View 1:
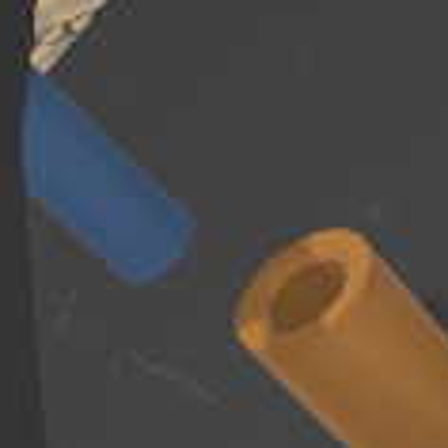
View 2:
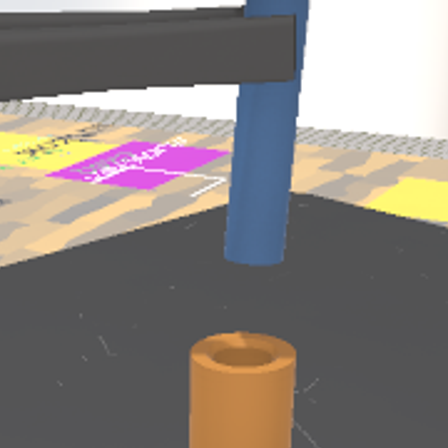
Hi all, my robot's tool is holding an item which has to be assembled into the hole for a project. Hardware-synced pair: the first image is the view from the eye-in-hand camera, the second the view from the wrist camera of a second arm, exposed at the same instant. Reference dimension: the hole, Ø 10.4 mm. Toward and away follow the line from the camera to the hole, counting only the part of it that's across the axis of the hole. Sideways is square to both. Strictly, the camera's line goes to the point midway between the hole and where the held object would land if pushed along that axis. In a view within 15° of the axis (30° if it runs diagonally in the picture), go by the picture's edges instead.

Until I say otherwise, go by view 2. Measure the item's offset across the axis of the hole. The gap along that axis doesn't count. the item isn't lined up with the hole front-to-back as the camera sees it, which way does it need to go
forward, toward the camera

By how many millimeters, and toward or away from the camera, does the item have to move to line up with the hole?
9.4 mm toward the camera.

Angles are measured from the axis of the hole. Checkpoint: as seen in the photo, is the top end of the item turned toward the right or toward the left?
right

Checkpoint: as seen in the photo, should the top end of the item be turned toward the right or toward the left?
left

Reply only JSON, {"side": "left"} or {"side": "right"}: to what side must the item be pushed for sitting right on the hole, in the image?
{"side": "left"}

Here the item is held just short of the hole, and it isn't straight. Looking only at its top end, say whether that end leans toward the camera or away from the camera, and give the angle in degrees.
Away from the camera, 5°

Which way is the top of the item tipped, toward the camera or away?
away
